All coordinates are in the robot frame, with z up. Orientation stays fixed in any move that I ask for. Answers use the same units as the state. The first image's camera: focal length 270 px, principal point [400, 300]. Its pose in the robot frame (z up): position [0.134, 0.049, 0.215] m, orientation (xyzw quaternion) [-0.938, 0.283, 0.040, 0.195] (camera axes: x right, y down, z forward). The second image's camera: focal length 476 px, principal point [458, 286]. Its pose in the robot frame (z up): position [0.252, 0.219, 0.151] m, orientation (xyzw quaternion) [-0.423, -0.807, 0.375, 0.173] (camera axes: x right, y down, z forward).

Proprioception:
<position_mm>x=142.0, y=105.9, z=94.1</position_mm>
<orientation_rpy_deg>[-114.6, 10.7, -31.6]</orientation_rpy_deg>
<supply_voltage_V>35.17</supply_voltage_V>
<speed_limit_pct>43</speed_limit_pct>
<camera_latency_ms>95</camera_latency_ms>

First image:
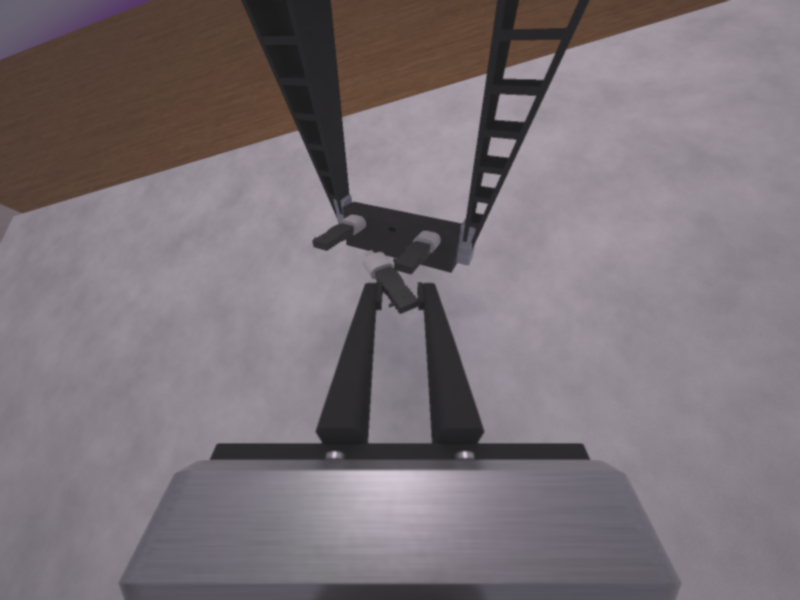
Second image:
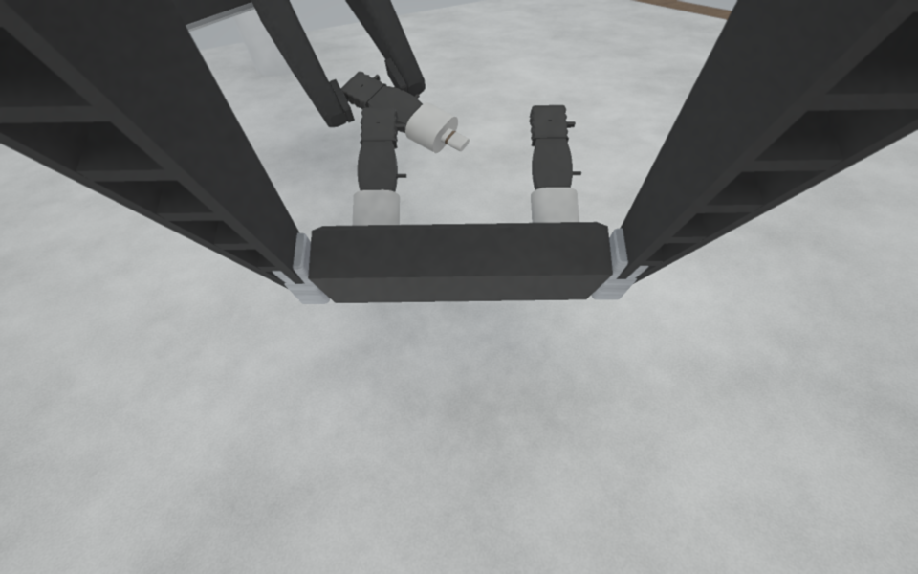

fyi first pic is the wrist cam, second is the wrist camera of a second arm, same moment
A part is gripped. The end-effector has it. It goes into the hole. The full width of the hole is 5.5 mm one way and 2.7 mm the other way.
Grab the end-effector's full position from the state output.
x=142.0, y=105.9, z=94.1
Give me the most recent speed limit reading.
43%
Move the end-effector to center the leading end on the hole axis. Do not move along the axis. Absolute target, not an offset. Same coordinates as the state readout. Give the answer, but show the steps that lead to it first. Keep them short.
Now at x=142.0, y=105.9, z=94.1
Move by x=1.3, y=0.8, z=2.3
x: 142.0 + 1.3 = 143.3
y: 105.9 + 0.8 = 106.7
z: 94.1 + 2.3 = 96.4
So: x=143.3, y=106.7, z=96.4
